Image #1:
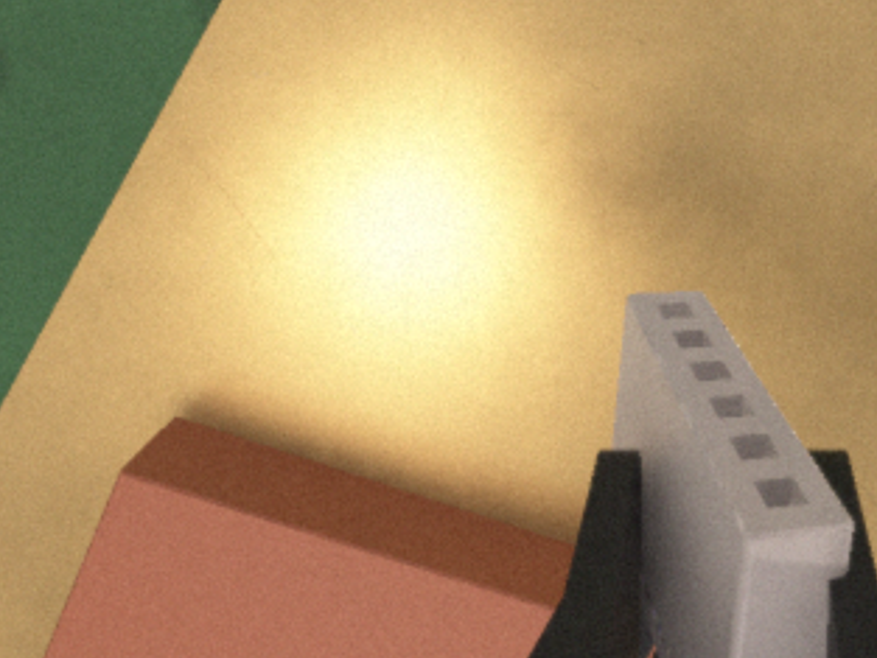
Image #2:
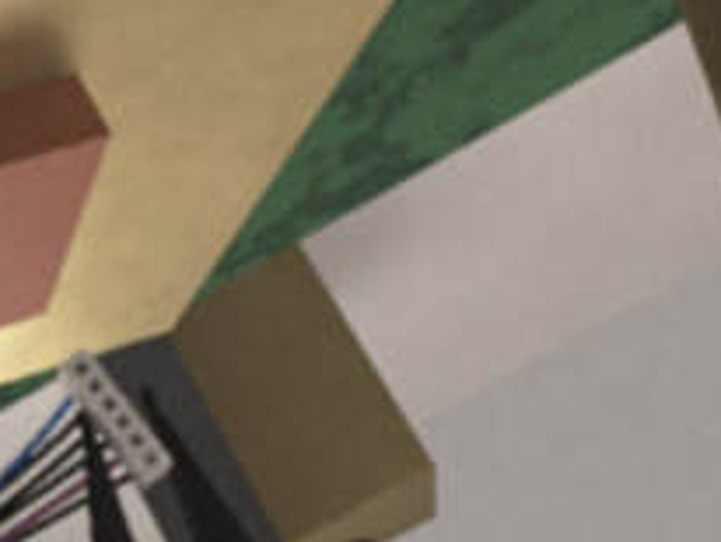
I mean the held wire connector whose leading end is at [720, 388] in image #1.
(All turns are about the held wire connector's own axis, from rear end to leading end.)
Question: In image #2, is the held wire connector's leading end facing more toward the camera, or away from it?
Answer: Toward
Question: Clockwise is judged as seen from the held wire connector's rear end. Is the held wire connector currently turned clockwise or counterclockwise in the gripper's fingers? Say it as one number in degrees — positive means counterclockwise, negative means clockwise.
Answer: -18
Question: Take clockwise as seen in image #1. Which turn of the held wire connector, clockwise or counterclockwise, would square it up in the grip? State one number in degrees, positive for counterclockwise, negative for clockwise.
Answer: -18
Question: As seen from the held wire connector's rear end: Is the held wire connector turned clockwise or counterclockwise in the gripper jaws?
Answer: Clockwise
